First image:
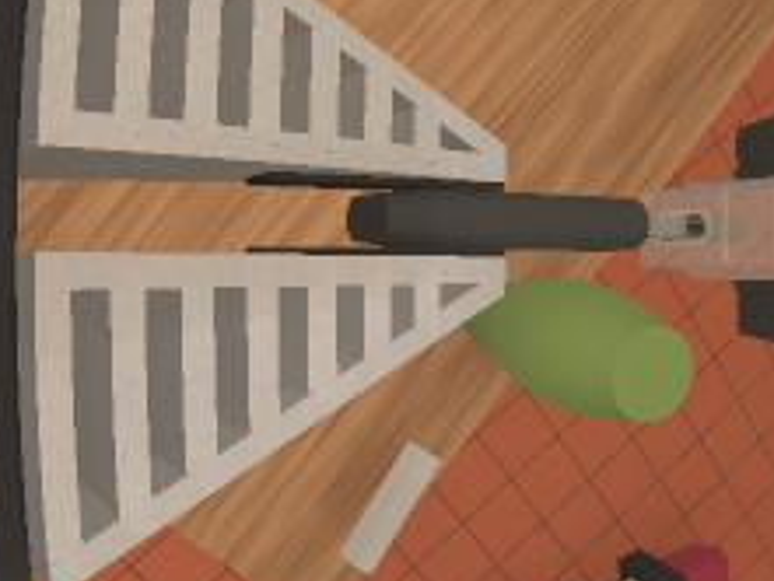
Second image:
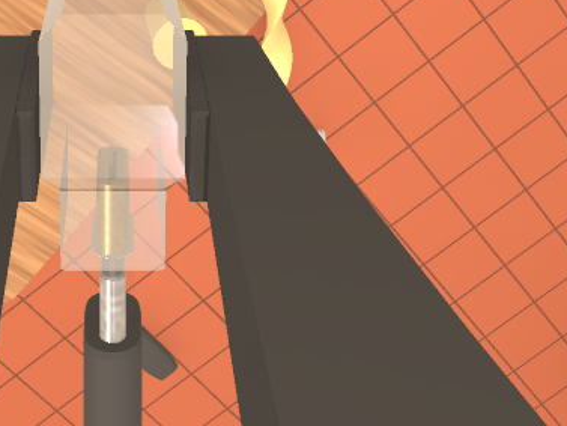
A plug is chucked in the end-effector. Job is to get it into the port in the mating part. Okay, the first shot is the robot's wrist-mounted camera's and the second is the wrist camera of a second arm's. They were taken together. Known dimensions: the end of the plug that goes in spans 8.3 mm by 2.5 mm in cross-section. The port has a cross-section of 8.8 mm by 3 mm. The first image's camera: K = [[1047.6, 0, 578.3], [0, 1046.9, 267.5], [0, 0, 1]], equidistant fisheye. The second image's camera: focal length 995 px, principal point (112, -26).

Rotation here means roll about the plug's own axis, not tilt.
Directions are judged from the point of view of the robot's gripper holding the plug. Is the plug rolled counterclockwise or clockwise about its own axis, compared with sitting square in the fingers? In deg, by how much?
0°

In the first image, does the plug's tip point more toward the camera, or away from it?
away
